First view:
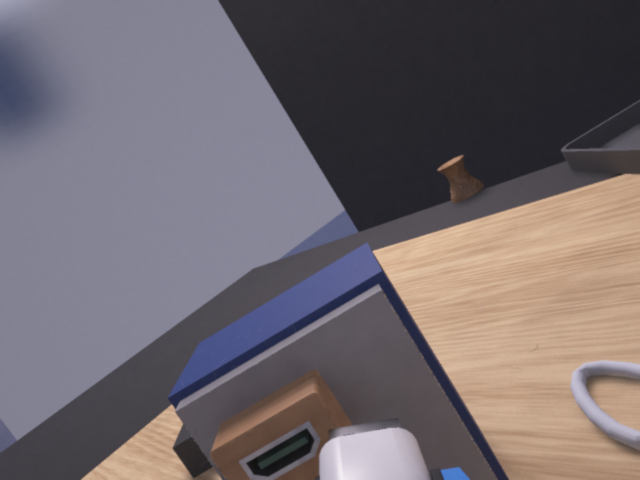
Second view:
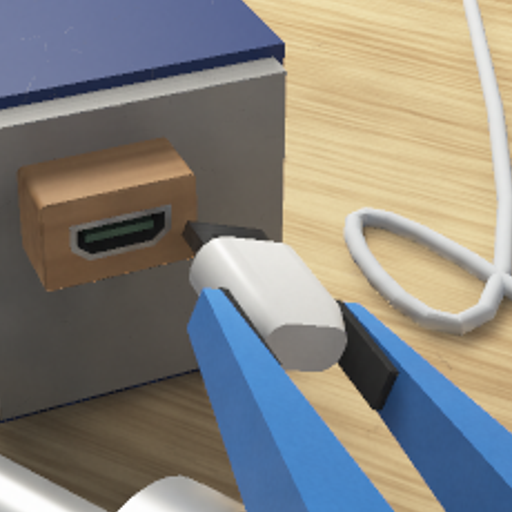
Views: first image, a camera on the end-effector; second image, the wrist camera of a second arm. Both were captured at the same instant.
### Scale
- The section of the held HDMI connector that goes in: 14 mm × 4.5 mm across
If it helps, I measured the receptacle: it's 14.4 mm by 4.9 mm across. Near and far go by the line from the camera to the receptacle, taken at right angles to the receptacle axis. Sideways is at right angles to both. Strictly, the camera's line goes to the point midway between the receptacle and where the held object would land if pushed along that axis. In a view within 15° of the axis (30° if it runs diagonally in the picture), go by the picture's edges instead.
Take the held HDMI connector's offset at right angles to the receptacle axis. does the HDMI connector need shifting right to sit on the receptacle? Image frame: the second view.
no
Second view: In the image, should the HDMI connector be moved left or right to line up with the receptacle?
Left
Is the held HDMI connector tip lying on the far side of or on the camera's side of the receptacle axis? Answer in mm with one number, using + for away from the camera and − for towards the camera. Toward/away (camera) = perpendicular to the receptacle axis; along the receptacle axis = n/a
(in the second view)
11.5
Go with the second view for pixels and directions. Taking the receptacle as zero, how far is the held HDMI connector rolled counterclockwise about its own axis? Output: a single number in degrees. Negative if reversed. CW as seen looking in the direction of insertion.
-22
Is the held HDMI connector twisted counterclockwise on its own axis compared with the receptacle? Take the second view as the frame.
no
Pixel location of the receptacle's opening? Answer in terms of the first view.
(282, 455)
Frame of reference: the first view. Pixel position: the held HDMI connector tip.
(364, 433)
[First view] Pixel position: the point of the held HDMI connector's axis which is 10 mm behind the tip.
(369, 459)
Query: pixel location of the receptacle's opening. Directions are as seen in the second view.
(121, 234)
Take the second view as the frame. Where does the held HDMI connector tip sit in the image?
(219, 236)
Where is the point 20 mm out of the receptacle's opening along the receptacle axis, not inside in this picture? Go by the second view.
(167, 306)
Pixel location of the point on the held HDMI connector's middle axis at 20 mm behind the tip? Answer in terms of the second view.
(271, 305)
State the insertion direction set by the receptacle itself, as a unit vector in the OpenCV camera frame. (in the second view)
[-0.38, -0.48, 0.79]
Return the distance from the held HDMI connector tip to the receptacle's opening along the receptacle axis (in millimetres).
0.2
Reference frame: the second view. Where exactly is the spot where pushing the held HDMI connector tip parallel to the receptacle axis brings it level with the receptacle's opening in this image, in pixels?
(219, 235)
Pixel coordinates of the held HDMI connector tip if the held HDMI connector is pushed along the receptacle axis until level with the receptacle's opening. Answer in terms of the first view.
(364, 433)
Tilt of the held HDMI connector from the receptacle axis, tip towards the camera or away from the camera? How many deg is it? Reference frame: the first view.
0°
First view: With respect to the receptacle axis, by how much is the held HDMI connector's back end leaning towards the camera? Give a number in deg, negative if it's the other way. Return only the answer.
0
